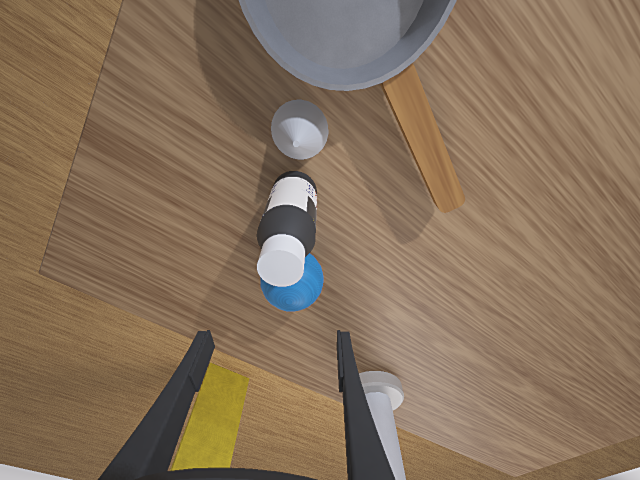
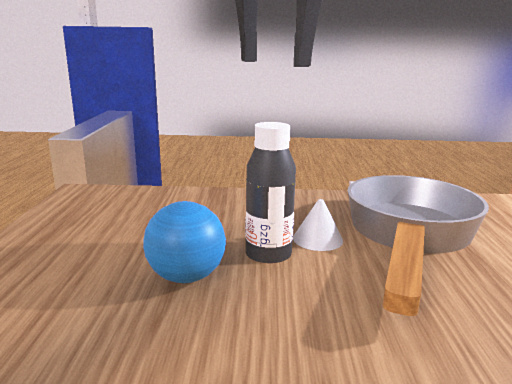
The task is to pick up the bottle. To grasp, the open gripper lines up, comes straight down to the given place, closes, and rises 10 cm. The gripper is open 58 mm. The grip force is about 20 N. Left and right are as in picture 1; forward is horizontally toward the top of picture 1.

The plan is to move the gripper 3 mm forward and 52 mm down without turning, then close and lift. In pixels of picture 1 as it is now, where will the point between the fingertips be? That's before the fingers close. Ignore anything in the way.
[286, 265]

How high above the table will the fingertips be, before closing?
110 mm

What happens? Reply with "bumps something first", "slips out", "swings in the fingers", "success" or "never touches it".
success
